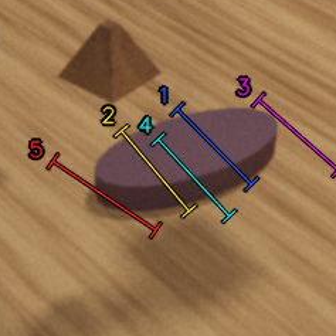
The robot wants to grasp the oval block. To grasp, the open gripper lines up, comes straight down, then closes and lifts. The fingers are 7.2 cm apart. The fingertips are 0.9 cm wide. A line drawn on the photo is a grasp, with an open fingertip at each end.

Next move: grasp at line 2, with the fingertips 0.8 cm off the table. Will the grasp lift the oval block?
Yes
